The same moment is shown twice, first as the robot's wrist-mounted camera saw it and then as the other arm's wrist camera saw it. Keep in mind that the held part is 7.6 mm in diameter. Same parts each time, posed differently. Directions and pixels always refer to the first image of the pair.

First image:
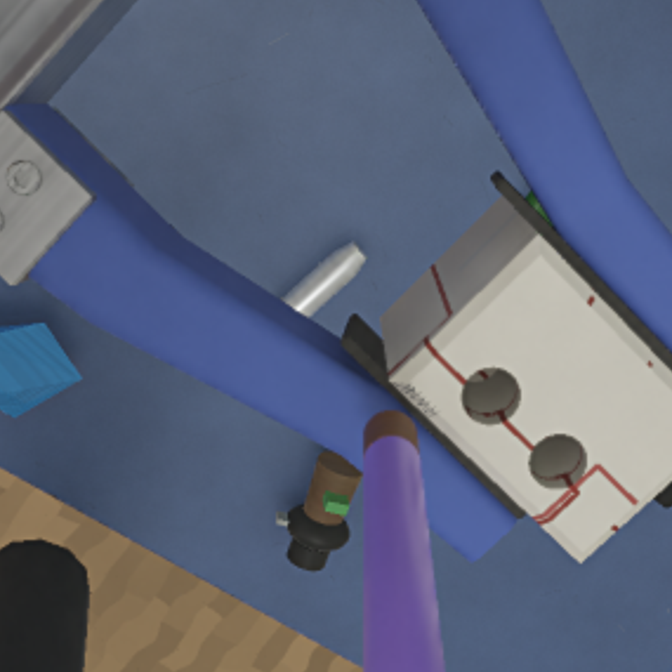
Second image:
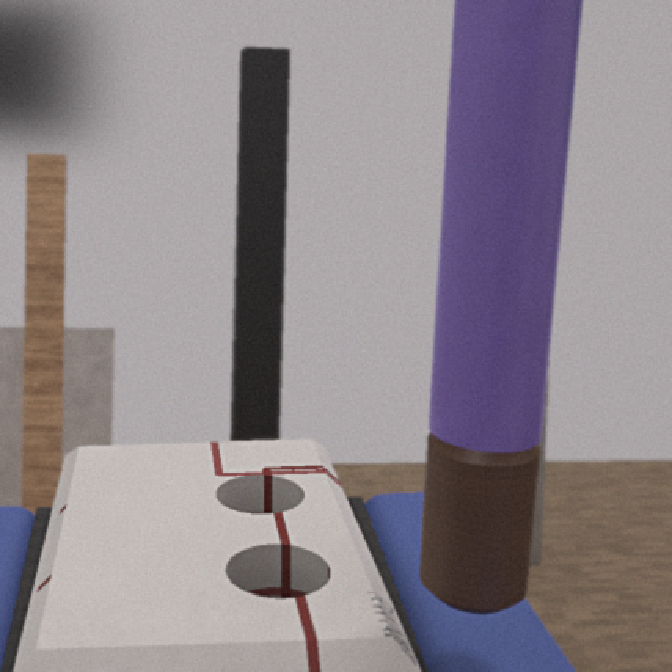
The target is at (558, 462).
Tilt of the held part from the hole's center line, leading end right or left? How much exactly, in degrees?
Right, 1 degree

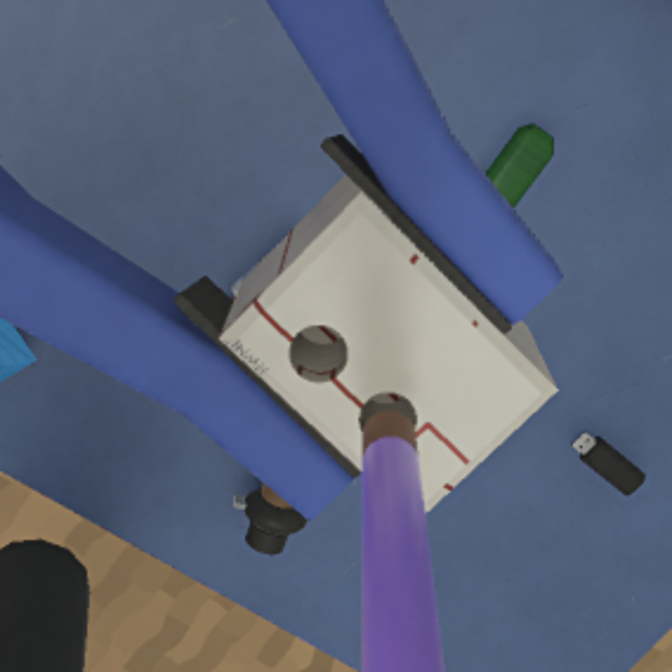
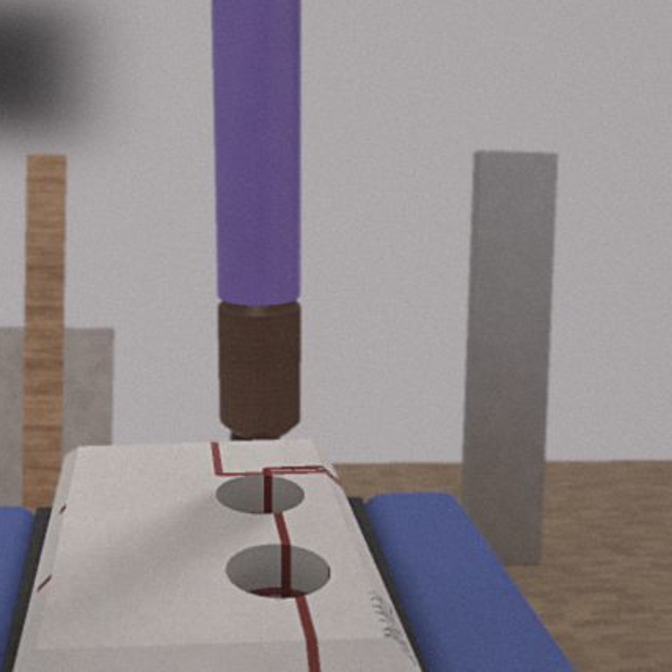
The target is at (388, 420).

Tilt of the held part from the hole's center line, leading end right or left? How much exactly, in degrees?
0 degrees

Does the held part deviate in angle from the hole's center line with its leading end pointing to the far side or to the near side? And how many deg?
0 degrees

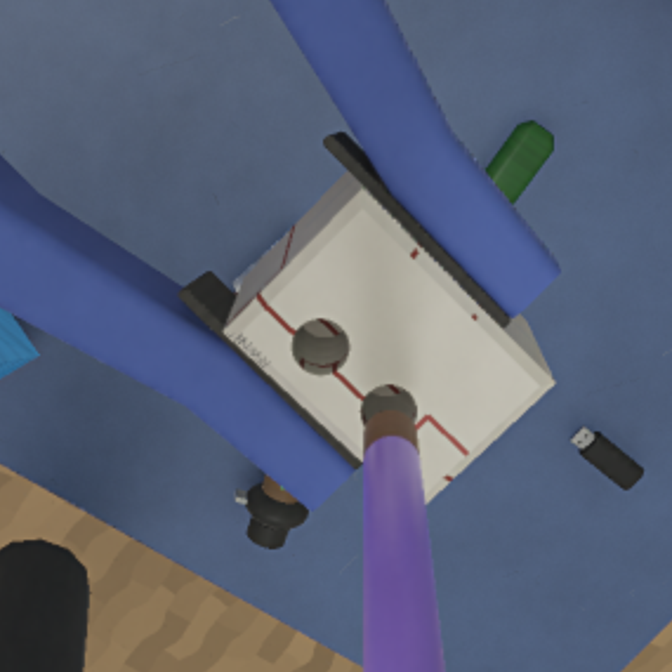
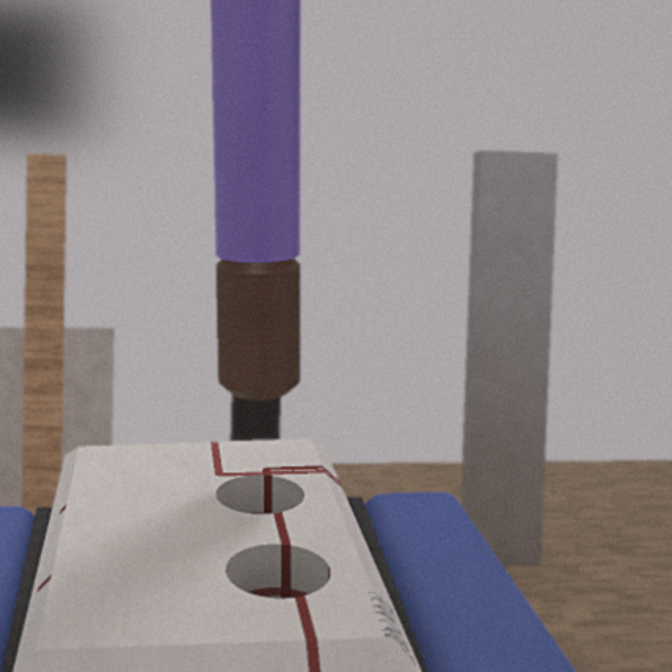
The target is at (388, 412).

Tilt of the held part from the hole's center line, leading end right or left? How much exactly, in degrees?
0 degrees

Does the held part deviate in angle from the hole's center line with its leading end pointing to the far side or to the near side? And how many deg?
0 degrees

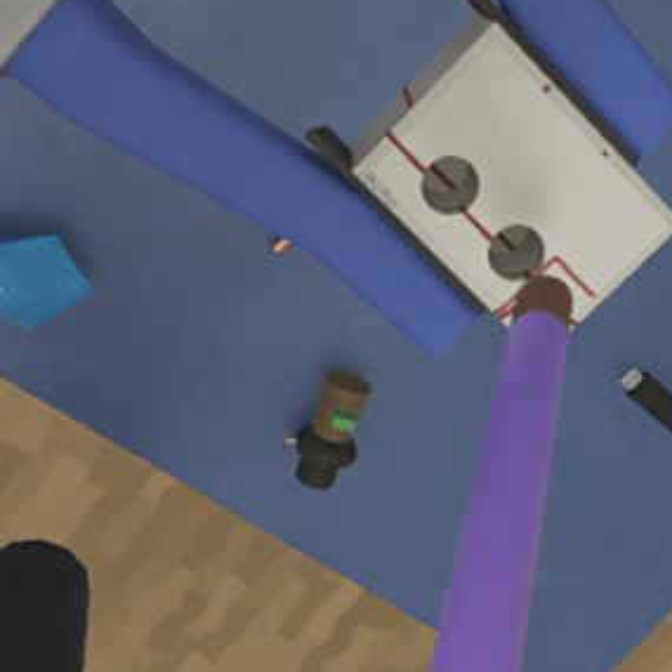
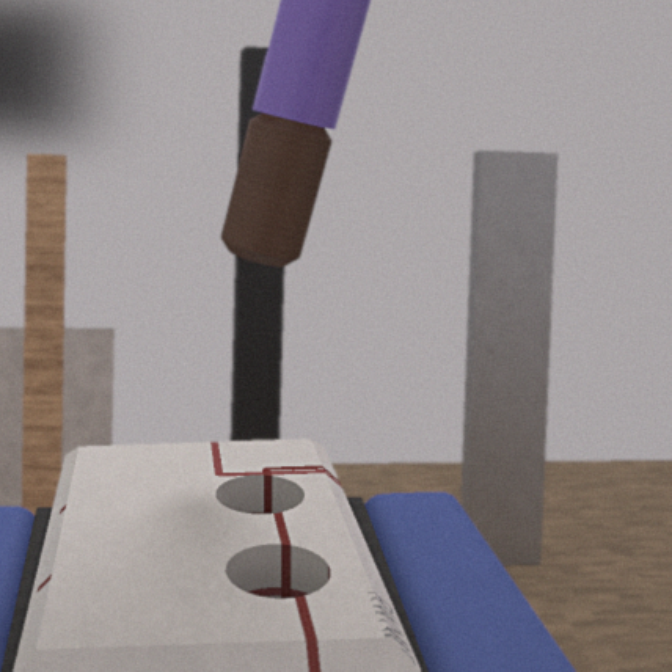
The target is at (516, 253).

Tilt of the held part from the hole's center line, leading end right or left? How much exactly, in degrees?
Right, 11 degrees

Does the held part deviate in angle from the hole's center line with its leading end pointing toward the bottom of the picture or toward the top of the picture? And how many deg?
Up, 11 degrees

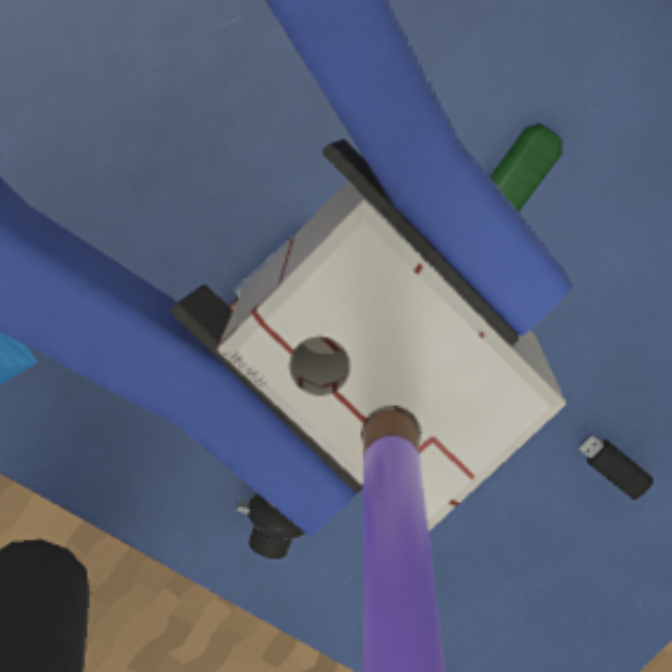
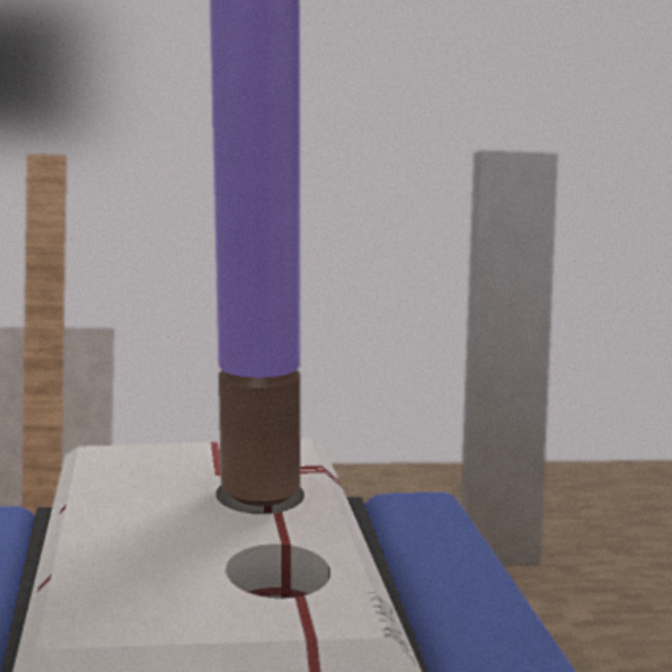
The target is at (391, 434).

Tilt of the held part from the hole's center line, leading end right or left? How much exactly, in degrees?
0 degrees

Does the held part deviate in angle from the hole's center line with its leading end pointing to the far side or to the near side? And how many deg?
0 degrees

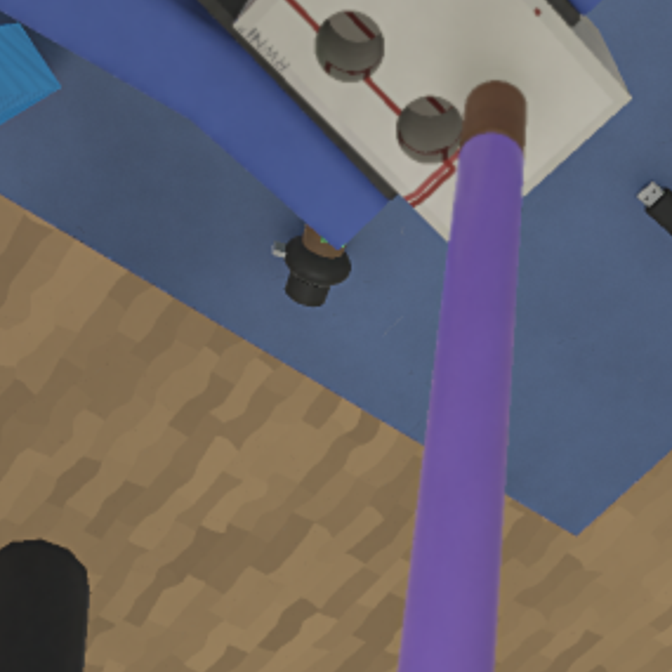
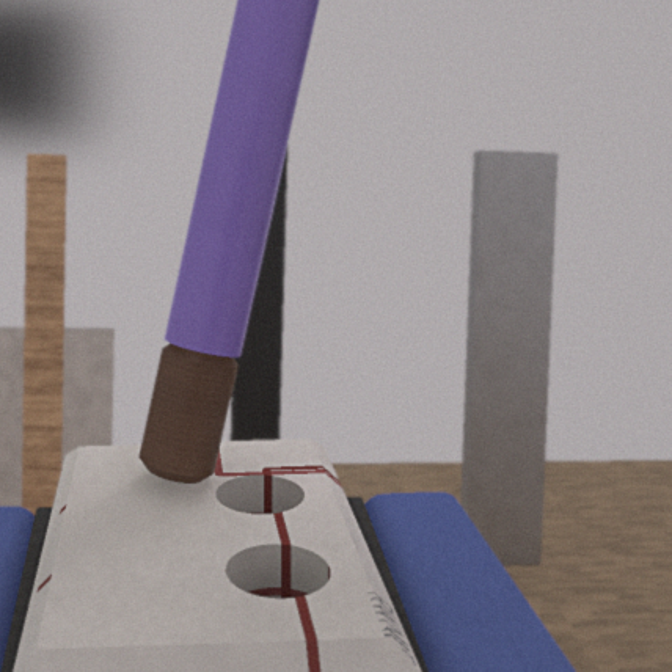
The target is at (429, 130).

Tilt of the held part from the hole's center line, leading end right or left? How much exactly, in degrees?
Right, 4 degrees

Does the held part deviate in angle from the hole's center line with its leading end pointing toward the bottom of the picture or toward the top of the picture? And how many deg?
Up, 16 degrees
